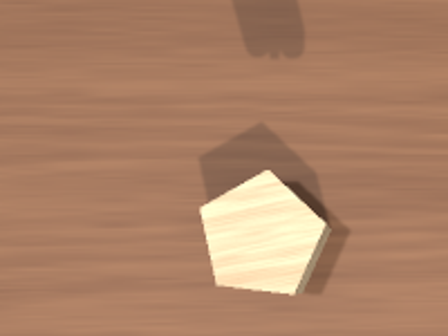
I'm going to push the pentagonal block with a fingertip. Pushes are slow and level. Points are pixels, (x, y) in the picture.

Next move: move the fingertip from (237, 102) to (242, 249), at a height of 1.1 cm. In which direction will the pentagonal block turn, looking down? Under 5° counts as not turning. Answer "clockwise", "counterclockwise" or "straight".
counterclockwise
